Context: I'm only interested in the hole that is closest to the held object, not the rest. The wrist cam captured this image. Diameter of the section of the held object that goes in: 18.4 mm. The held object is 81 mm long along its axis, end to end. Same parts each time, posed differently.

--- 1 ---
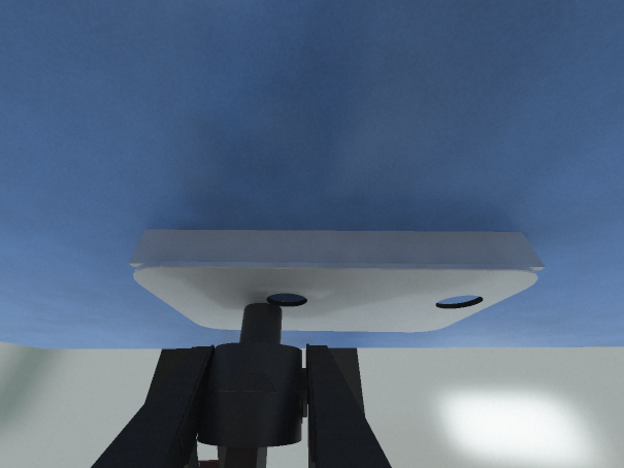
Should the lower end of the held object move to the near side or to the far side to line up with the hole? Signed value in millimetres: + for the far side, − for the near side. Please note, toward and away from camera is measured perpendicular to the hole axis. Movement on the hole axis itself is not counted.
-6
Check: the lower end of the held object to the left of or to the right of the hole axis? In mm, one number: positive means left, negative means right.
11

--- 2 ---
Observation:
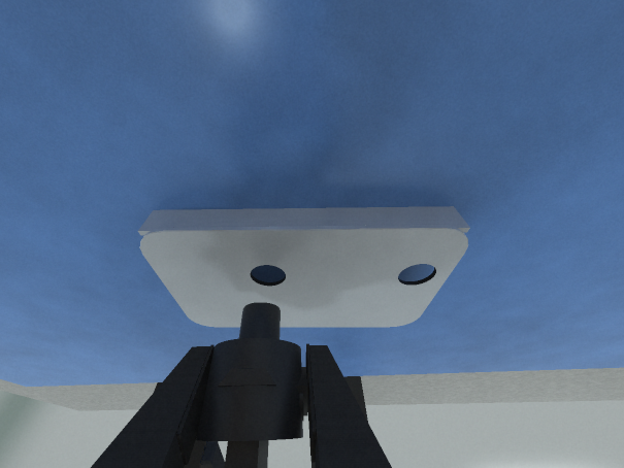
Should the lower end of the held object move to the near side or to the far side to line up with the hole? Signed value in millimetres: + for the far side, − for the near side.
-1
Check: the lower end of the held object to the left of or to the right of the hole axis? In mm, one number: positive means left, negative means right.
1

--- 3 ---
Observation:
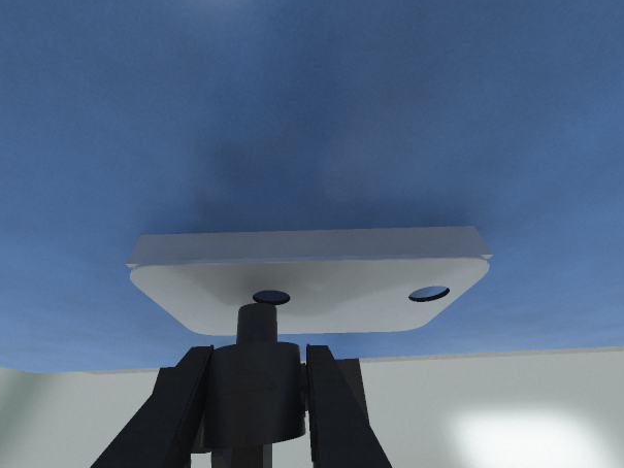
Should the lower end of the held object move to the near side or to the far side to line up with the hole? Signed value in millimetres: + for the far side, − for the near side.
2
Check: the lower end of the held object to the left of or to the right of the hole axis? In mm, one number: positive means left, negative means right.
6

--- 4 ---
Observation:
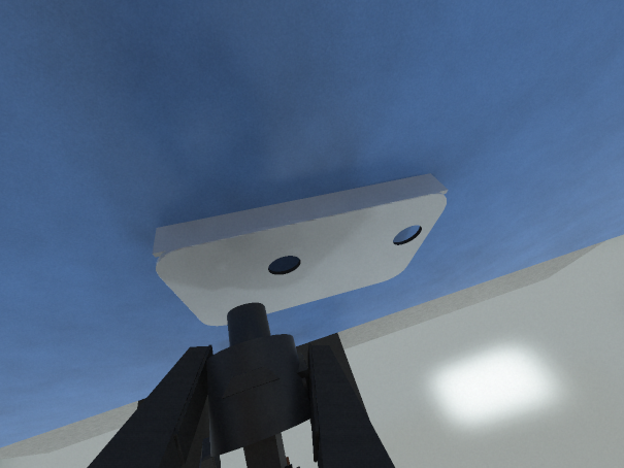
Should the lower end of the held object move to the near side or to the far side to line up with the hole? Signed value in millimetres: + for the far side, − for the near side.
5
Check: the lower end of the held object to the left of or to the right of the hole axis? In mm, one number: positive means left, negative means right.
24

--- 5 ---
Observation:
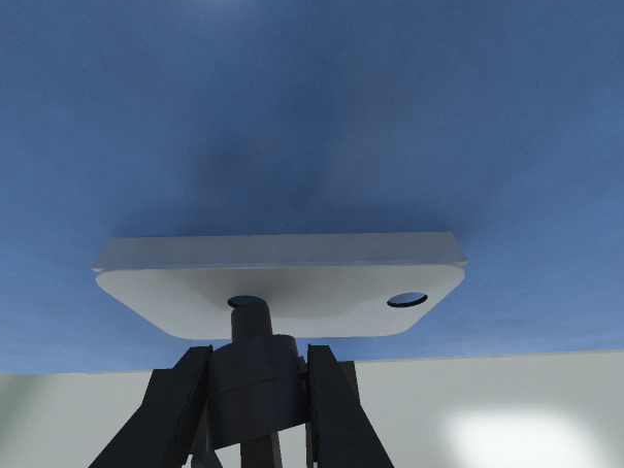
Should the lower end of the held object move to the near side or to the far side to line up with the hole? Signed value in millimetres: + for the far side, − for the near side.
1
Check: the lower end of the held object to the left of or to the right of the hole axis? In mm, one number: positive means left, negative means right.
-2

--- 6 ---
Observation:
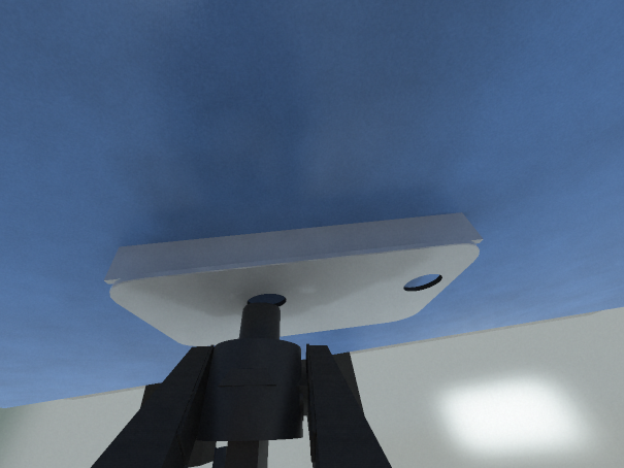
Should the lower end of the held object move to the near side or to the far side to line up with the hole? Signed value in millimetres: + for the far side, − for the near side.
-2
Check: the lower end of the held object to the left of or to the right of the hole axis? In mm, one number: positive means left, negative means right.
2

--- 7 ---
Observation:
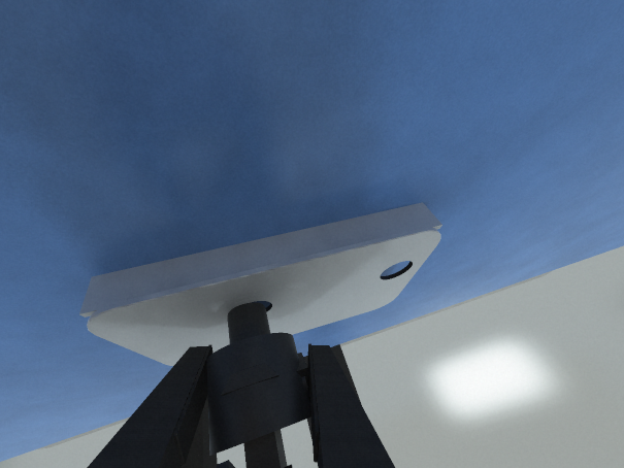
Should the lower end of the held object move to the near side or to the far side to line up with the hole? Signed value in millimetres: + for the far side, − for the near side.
3
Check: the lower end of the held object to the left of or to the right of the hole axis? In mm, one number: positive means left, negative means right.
3

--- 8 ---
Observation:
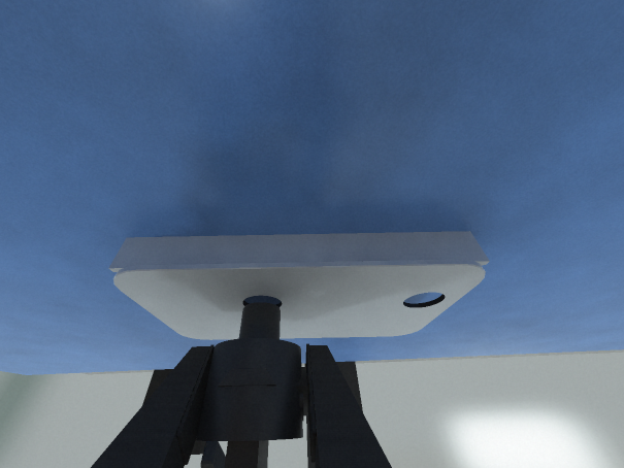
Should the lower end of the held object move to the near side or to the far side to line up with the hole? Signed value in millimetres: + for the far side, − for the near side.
0
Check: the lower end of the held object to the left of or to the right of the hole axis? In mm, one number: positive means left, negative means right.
0
